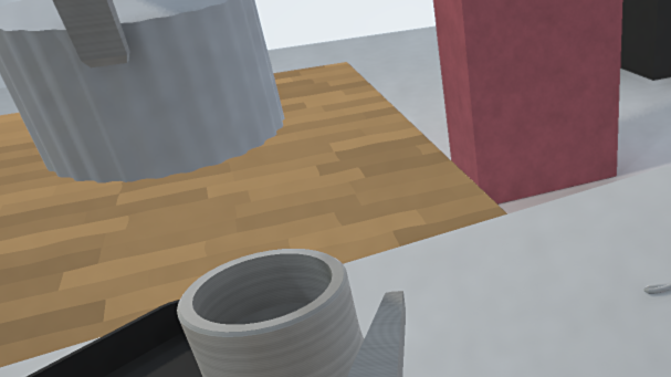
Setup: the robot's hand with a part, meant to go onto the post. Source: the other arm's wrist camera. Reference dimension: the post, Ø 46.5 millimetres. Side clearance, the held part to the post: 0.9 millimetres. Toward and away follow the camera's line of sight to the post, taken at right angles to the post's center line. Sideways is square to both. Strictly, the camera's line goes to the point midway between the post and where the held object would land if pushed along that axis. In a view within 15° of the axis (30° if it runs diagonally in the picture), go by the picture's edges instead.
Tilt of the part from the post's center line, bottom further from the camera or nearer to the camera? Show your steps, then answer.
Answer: If it were straight, the part would be seen about 75° from end-on
It's seen about 73° from end-on
Its top leans 75 - 73 = 2° nearer to the camera, so its bottom points further from the camera
=> further
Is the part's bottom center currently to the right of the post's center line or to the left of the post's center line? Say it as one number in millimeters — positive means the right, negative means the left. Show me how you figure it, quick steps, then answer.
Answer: Bottom at (170, 134), post at (263, 286)
Gap along the axis ≈ 45.1 mm
Pushed straight on, it lands at (227, 294)
Its miss has a component of 37.2 px to the left
Scale that way ≈ 3.81 px/mm
Offset = 37.2 / 3.81 = 9.8 mm
=> -9.8
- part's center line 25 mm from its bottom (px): (129, 22)
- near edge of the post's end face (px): (278, 324)
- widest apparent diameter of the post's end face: 167 px
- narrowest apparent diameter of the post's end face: 74 px
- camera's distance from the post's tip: 19.6 cm
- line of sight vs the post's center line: 62°
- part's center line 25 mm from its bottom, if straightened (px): (130, 22)
